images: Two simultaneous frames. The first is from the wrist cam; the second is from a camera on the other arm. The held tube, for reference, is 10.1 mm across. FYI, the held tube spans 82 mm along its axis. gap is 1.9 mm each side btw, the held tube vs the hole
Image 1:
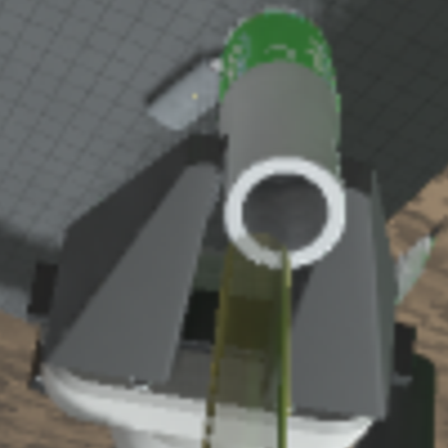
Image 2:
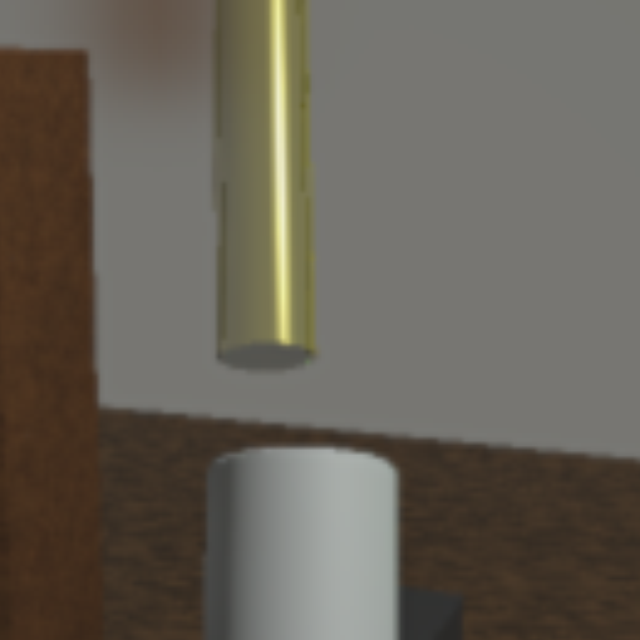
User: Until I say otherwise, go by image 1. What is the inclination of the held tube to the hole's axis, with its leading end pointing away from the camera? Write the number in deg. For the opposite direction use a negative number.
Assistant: 0
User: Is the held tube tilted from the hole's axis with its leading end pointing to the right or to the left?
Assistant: Right
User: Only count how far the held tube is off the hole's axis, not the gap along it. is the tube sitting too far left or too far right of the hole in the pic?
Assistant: too far left
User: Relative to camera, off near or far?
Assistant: Far
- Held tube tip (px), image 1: [257, 262]
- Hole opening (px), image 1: [284, 213]
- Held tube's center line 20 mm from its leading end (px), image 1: [252, 324]
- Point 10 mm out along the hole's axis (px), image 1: [286, 239]
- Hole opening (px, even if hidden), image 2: [301, 469]
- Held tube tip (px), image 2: [266, 357]
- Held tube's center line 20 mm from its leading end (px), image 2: [263, 174]
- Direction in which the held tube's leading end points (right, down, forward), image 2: [0.02, 0.98, -0.21]
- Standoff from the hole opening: 11 mm
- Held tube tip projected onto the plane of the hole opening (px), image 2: [265, 459]
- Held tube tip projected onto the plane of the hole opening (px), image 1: [256, 233]
